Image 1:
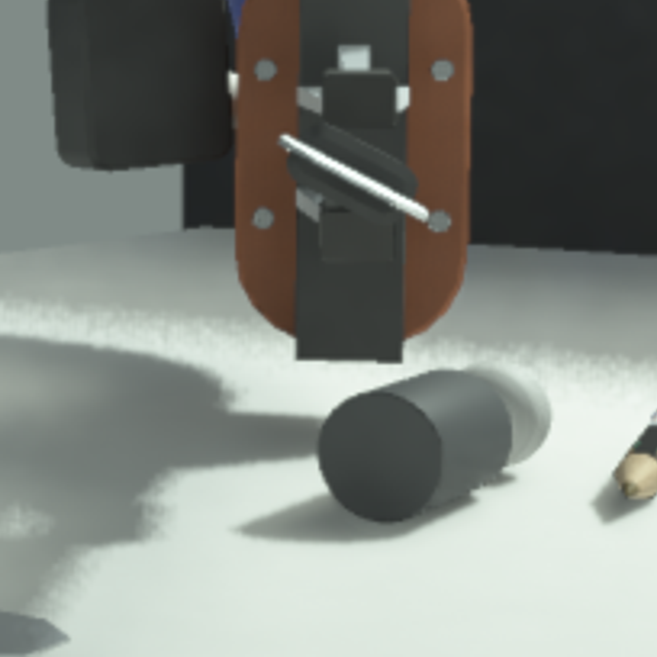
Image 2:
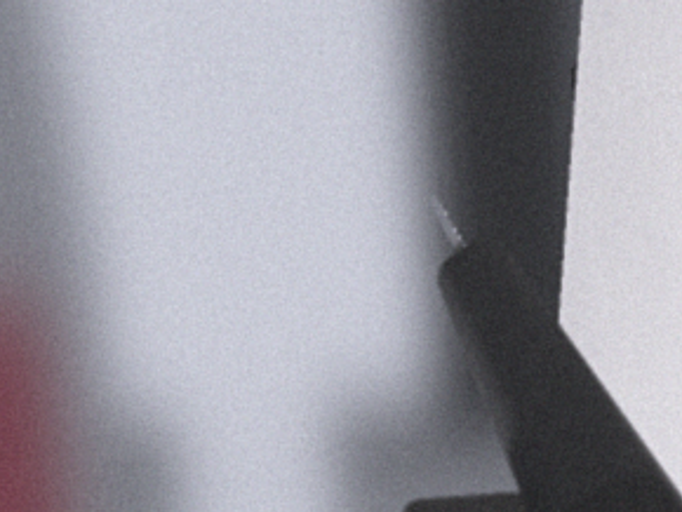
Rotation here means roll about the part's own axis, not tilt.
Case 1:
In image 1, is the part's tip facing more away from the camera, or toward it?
toward

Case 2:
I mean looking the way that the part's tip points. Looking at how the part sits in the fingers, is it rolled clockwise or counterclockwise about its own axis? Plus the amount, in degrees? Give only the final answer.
28° counterclockwise

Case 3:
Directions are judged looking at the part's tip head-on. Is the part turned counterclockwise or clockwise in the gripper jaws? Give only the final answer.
clockwise

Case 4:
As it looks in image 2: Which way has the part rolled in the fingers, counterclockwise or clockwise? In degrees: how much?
28° counterclockwise

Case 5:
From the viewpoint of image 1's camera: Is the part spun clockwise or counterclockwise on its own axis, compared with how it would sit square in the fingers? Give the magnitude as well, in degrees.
28° clockwise
